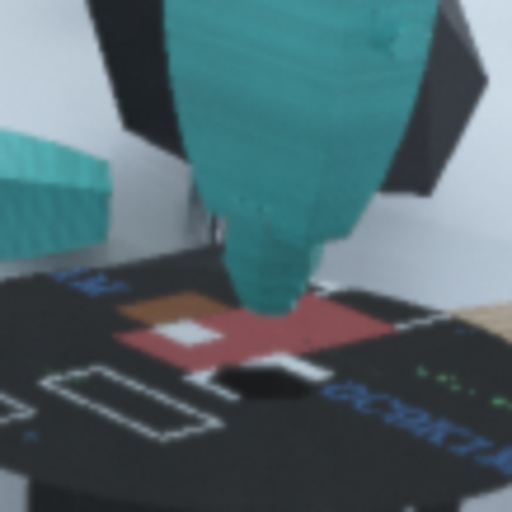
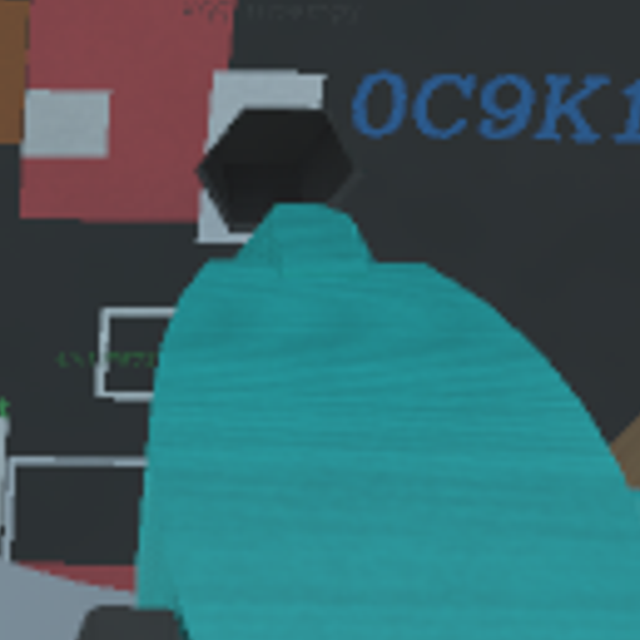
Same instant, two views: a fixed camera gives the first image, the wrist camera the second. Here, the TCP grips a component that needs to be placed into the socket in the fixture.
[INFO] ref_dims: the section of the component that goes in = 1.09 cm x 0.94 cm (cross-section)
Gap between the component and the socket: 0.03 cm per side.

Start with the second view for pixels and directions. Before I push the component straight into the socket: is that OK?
Yes. It's lined up and straight, so guide it straight in.

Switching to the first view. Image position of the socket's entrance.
(262, 381)

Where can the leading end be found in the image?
(268, 309)

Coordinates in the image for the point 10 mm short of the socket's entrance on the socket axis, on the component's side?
(270, 294)

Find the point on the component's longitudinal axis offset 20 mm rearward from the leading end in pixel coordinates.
(285, 130)

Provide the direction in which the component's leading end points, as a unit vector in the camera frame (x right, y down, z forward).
[-0.08, 0.94, 0.33]

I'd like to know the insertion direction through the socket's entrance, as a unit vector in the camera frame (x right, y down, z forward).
[-0.08, 0.94, 0.33]

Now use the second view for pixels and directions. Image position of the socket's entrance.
(279, 171)

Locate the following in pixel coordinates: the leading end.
(293, 230)

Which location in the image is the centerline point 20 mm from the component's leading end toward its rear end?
(333, 394)

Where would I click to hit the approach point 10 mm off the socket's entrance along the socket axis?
(296, 243)

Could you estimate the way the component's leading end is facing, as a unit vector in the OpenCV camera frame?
[0.01, -0.52, 0.85]

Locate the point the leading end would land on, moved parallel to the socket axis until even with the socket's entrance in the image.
(279, 171)

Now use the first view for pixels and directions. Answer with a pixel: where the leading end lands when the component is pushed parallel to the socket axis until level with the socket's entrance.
(262, 381)

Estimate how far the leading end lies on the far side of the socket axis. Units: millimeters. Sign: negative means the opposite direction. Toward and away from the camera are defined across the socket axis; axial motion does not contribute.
0.0

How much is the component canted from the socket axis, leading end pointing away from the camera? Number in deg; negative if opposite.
0
